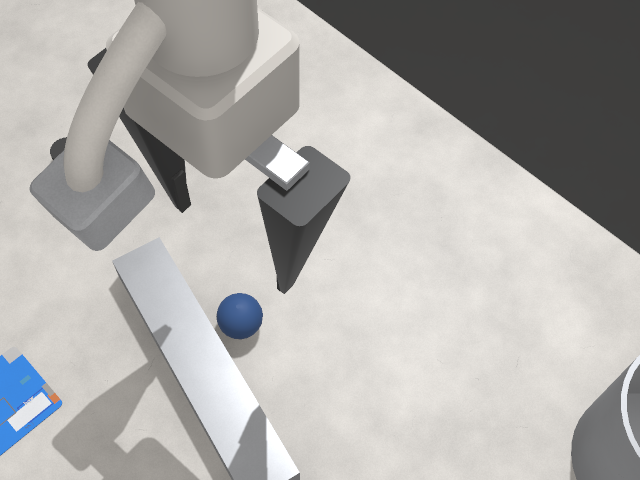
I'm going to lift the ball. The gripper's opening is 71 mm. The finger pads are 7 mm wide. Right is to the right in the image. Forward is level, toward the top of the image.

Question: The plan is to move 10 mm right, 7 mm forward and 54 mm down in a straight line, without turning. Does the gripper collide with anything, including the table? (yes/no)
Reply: no
